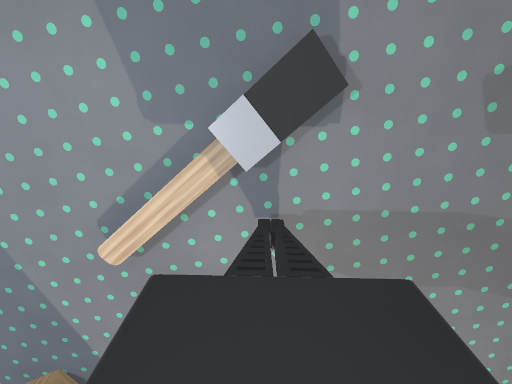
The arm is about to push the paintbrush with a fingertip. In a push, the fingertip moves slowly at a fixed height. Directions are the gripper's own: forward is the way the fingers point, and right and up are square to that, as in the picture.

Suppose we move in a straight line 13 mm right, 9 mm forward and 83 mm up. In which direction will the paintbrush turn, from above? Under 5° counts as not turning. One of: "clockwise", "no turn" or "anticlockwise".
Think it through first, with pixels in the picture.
The push goes from [270, 227] to [301, 89].
In the picture, it goes mostly up.
The center of mass is at [217, 159].
The push's line passes right of the center of mass.
Pushing up, right of the center of mass, turns it counterclockwise.
Answer: anticlockwise

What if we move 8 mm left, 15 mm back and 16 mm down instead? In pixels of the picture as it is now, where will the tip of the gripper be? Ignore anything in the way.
[258, 261]

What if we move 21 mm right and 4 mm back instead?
[303, 231]

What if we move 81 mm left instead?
[149, 225]

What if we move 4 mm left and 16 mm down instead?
[263, 246]
